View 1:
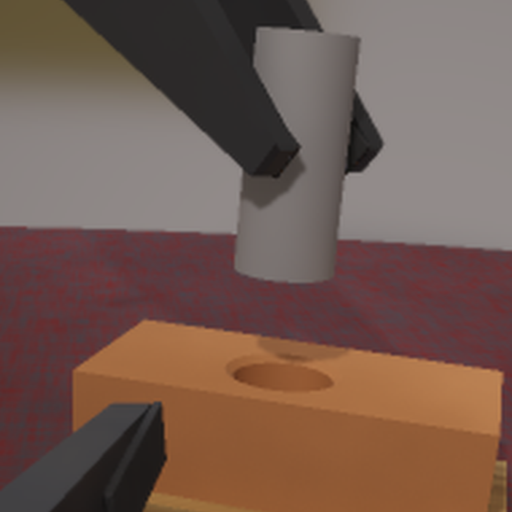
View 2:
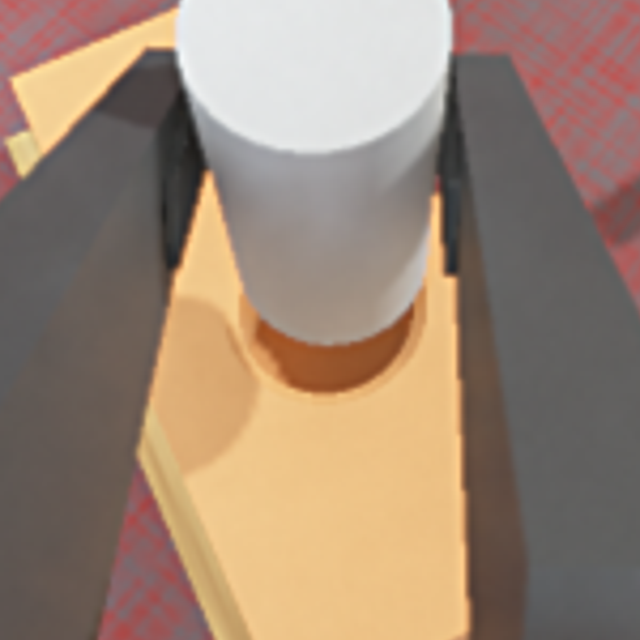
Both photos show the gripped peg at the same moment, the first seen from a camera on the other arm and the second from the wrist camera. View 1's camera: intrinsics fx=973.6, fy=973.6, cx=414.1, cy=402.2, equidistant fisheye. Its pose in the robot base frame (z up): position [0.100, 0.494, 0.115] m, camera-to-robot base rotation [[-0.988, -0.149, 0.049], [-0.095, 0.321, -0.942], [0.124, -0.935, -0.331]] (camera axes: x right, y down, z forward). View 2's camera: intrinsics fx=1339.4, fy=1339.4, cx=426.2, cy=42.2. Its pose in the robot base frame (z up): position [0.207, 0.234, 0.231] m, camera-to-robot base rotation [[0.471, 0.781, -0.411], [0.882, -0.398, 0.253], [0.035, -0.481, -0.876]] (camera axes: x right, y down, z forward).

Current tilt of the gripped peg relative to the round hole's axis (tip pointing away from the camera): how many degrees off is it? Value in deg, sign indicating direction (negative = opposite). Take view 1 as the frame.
0
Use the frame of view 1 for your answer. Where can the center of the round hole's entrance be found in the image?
(283, 371)
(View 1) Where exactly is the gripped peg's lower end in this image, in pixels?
(283, 270)
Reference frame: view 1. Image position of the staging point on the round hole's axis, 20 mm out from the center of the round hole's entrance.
(290, 297)
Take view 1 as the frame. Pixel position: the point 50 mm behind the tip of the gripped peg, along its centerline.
(304, 73)
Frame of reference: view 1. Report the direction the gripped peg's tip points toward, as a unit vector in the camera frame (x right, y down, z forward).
[-0.12, 0.94, 0.33]
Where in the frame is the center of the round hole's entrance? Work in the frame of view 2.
(325, 302)
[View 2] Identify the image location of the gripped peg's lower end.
(332, 250)
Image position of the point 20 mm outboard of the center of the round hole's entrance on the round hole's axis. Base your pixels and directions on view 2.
(321, 257)
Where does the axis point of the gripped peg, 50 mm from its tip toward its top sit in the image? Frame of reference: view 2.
(318, 77)
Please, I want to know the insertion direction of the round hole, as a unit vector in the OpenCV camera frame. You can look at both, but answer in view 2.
[-0.03, 0.48, 0.88]
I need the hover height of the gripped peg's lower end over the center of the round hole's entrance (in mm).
27.1 mm
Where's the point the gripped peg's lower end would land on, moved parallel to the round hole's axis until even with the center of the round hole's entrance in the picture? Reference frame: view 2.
(336, 312)
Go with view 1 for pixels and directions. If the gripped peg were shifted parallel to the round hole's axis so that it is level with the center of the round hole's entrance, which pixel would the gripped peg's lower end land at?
(275, 371)
